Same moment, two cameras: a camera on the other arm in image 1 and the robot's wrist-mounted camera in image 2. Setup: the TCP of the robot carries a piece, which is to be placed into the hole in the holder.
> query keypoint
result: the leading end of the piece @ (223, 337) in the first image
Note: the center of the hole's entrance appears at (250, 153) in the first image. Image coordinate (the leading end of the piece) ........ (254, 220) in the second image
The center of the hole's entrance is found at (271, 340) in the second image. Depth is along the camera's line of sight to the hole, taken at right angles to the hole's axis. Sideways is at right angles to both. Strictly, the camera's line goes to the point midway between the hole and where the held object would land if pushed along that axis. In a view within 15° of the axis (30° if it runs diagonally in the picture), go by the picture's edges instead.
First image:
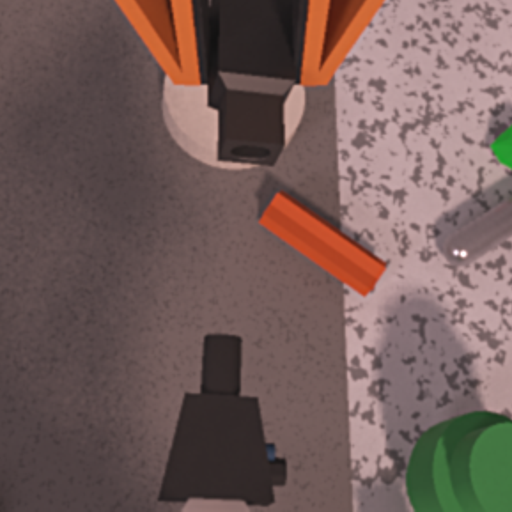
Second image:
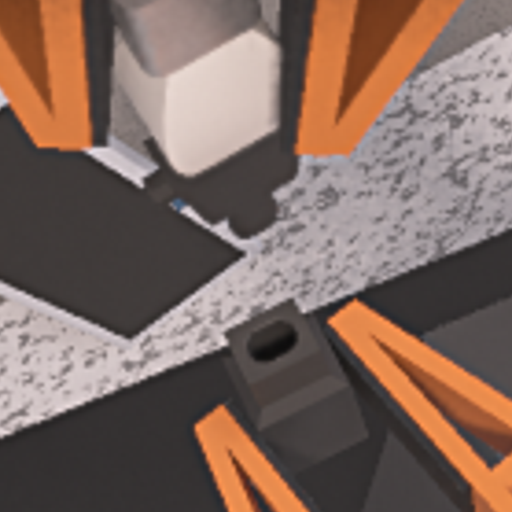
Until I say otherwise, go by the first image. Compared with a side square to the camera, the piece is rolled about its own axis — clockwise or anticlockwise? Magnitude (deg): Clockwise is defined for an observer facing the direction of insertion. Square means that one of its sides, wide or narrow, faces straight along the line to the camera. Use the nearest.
Clockwise, 5.0 degrees
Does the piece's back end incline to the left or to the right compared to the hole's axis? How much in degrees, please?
Left, 2.0 degrees
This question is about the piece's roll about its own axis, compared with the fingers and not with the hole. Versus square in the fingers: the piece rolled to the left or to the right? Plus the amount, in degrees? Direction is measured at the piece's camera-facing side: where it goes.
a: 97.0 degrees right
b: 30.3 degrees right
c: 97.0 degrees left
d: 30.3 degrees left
d
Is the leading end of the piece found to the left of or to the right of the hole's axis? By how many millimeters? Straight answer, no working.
Left, 3.6 mm
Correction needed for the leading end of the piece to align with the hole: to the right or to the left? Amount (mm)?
Right, 3.6 mm
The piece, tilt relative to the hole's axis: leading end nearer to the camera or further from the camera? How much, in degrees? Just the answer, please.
Further, 0.5 degrees
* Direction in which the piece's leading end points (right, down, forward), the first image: [0.03, -0.83, 0.55]
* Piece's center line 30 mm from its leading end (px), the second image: (202, 56)
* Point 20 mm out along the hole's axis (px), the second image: (238, 271)
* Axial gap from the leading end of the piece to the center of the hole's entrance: 25.4 mm
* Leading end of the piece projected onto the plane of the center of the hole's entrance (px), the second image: (293, 315)
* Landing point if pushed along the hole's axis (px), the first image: (225, 155)
